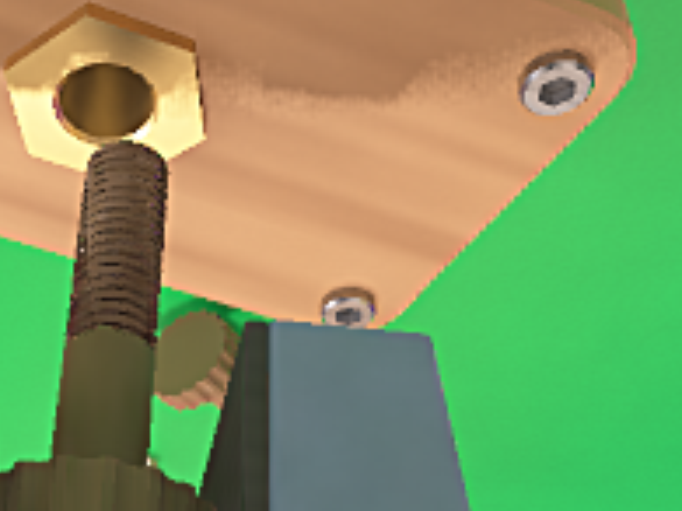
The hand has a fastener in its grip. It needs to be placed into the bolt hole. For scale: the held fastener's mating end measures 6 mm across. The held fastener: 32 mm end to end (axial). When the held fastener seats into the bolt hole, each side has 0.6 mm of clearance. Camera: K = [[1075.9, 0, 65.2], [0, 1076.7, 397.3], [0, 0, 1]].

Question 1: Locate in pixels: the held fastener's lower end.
(127, 169)
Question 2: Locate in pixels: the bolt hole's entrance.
(106, 106)
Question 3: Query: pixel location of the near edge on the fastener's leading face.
(131, 138)
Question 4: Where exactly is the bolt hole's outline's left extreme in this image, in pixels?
(58, 101)
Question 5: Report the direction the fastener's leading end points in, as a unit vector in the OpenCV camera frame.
[0.10, -0.83, 0.55]
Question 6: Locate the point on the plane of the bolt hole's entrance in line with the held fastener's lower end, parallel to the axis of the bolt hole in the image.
(134, 100)
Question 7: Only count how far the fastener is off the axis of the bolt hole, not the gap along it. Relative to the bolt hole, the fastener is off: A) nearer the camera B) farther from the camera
A
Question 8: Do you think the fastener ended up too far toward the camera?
Yes
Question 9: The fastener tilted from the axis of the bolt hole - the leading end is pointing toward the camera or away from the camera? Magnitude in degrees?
toward, 0.6 deg
